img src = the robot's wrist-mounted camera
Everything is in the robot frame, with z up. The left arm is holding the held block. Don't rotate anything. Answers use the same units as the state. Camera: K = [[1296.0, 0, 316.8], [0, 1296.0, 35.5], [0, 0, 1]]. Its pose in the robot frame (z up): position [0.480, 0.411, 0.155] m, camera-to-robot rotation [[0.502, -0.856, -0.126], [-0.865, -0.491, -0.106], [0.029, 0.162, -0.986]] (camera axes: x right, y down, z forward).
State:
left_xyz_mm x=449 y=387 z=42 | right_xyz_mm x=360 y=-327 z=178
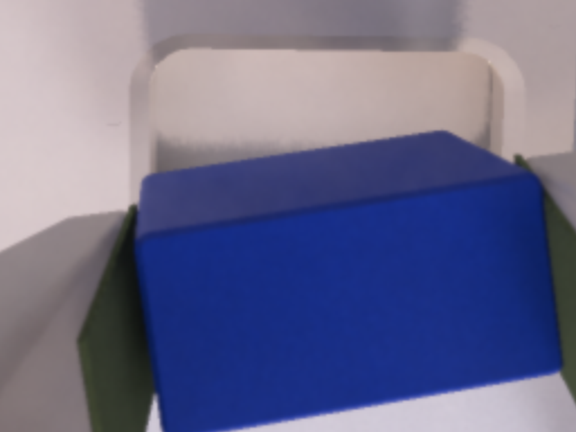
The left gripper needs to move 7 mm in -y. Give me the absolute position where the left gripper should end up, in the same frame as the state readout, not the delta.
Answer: x=449 y=380 z=42

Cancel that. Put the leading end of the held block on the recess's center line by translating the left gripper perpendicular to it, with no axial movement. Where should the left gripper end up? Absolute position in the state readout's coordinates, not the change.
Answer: x=454 y=387 z=42
